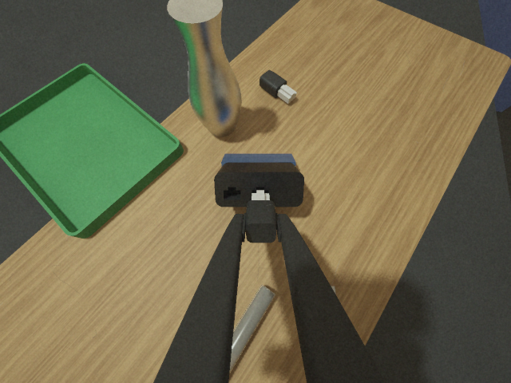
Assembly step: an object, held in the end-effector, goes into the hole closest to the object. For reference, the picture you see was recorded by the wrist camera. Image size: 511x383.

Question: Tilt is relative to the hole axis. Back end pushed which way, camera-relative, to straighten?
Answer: Toward the camera.
